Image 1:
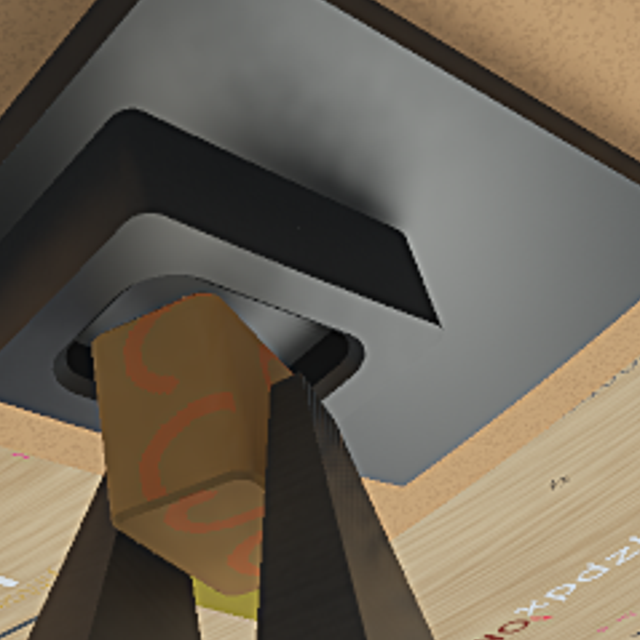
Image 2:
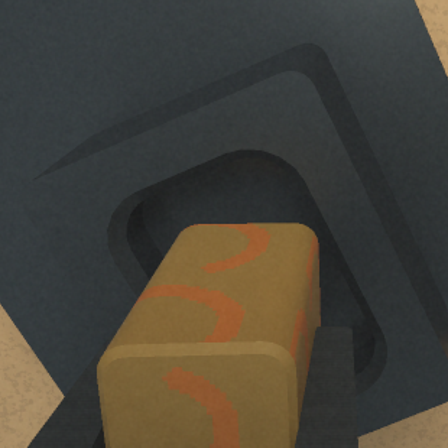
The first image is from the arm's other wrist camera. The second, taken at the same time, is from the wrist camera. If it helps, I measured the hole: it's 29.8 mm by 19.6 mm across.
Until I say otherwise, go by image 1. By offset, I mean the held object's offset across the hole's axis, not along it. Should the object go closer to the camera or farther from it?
Farther
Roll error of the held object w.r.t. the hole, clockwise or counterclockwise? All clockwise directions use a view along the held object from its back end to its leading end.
Clockwise
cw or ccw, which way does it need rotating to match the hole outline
ccw
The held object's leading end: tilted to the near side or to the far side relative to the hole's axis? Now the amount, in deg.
Near side, 1°
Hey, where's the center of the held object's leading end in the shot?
[202, 366]
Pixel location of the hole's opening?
[213, 366]
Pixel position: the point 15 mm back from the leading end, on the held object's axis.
[225, 484]
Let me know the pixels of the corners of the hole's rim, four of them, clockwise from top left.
[48, 376], [156, 272], [370, 351], [259, 441]
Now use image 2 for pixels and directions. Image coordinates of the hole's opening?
[252, 299]
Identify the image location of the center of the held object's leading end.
[253, 325]
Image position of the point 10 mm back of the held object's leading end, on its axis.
[234, 386]
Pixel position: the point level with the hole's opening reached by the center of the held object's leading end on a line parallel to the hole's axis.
[255, 318]
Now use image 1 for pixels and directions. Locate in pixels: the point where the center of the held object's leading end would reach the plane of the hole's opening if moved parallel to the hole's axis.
[201, 356]
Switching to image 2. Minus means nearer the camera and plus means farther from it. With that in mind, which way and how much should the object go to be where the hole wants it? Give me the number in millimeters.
-2.3 mm
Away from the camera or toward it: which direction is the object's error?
Away from the camera.
